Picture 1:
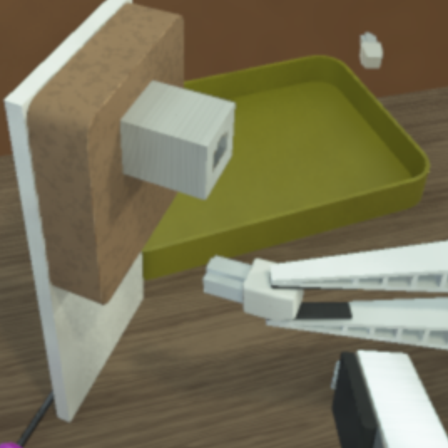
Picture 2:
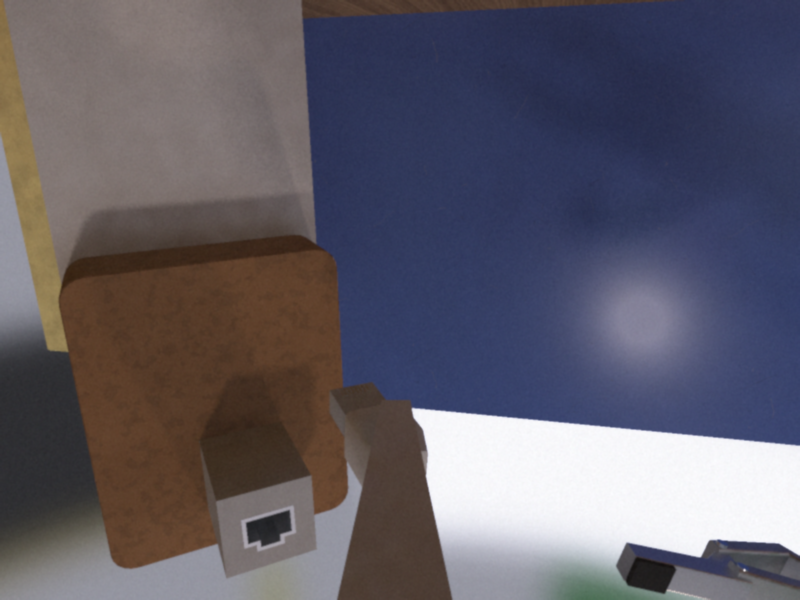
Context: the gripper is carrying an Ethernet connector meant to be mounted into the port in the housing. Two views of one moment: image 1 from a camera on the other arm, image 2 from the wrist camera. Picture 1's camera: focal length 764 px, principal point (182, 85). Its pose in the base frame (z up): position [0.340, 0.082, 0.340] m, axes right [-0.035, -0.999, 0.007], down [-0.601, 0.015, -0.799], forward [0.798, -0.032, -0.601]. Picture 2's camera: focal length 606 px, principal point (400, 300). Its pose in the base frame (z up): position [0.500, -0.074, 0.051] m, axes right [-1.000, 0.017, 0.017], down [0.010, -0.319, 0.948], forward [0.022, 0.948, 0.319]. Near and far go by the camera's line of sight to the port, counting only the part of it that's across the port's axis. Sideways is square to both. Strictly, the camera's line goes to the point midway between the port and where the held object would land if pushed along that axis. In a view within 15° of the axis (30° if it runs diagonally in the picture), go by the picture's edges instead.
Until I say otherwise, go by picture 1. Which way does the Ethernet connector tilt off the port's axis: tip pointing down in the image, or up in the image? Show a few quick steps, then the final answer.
Tip at (209, 273)
30 mm back along its center line: (291, 296)
If it were straight, that would be at (290, 302)
The difference has a component of 6.6 px up in the image
At about 3.01 px/mm, that's 6.6 / 3.01 = 2.2 mm
Its tail end leans asin(2.2 / 30) = 4° that way, so its tip points down in the image
So: Down
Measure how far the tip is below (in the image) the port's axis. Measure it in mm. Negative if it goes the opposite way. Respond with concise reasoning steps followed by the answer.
Tip at (209, 273), port at (220, 151)
Gap along the axis ≈ 6.5 mm
Pushed straight in, it lands at (192, 267)
Its miss has a component of 119.2 px down in the image
Scale that way ≈ 2.86 px/mm
Offset = 119.2 / 2.86 = 41.7 mm
So: 41.7
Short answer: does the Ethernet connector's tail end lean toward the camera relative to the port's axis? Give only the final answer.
Yes
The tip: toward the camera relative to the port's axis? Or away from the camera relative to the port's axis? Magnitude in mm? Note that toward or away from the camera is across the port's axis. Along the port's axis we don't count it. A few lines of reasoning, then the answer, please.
Picture 1: tip at (209, 273), port at (220, 151)
Picture 2: tip at (350, 396), port at (269, 526)
Let g be the gap along the axis, d the offset away from picture 1's camera, and s the offset downward in picture 1
s ≈ 41.6 mm
In picture 1 it looks 8.5 mm out along the axis: 0.97 g + 0.25 d - 0.02 s = 8.5
In picture 2 it looks -20.3 mm out along the axis: 0.63 g - 0.67 d - 0.39 s = -20.3
Solving: g = 6.5 mm, d = 12.2 mm
So: 12.2 mm away
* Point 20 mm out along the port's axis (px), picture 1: (274, 167)
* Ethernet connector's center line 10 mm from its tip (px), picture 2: (365, 417)
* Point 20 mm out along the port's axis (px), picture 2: (288, 576)
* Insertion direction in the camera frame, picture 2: [-0.42, -0.28, 0.86]
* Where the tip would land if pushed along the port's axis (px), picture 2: (342, 386)
